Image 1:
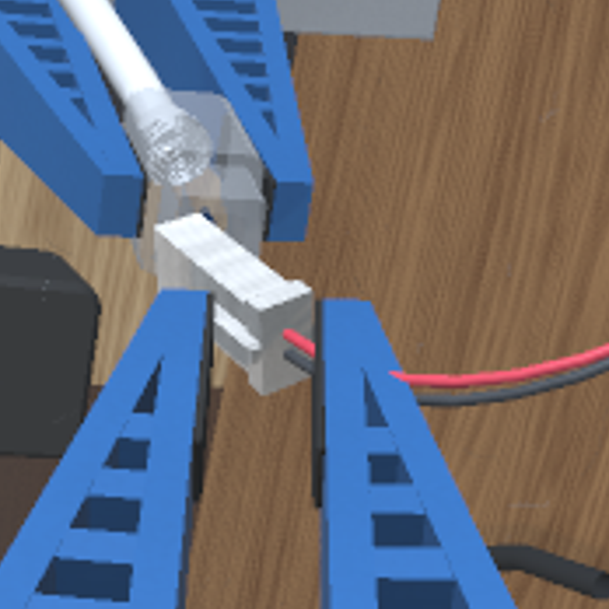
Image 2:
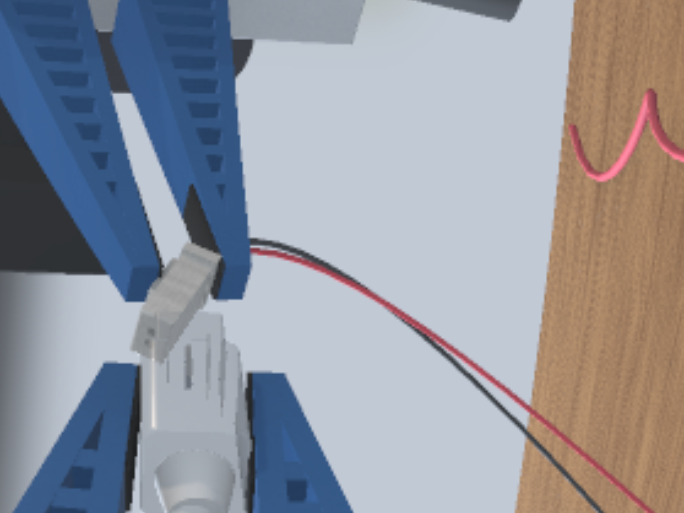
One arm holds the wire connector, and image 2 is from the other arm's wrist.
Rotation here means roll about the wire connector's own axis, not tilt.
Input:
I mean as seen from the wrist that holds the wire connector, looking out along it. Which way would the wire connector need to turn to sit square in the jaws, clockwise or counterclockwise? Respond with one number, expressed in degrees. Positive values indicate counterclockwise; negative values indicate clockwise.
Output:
-5

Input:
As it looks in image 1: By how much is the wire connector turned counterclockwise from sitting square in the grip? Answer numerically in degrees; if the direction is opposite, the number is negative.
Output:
5
